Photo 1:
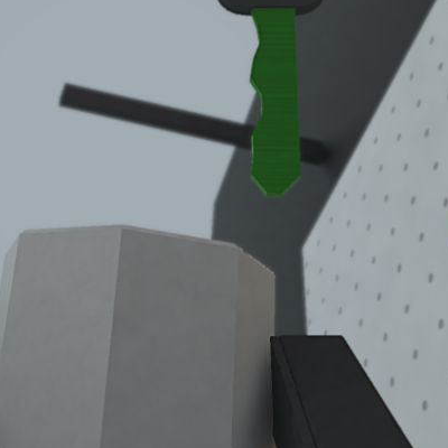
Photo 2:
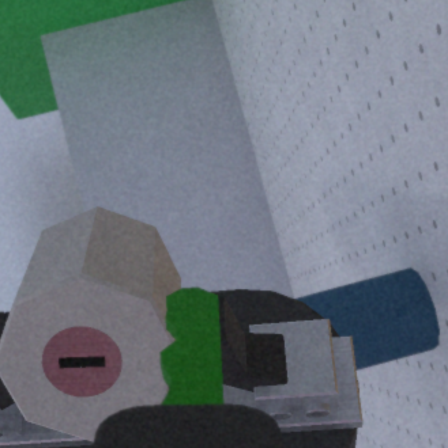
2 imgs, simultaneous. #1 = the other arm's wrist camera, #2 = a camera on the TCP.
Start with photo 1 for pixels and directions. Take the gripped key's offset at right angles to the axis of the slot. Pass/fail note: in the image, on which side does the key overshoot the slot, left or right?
Right

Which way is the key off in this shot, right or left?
It's off to the right.

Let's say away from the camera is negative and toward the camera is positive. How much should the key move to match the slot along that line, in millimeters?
+19.5 mm

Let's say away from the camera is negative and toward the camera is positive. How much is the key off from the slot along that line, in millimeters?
-19.5 mm

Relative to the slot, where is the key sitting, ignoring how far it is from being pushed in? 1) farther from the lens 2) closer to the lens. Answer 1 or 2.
1

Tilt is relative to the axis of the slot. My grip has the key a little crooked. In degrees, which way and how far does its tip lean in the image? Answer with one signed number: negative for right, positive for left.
-1.8°
